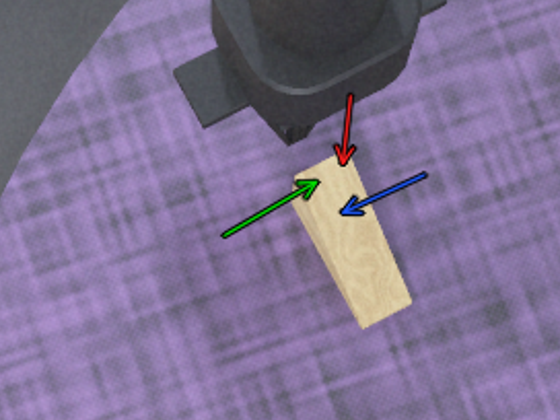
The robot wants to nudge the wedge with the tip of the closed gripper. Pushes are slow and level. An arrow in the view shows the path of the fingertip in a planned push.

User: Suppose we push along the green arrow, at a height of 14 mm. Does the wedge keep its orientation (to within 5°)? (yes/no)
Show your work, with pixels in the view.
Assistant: The push goes from (224, 235) to (316, 182).
In the view, it goes mostly right.
The center of mass is at (343, 226).
The push's line passes above the center of mass.
Pushing right, above the center of mass, turns it clockwise.
Answer: no
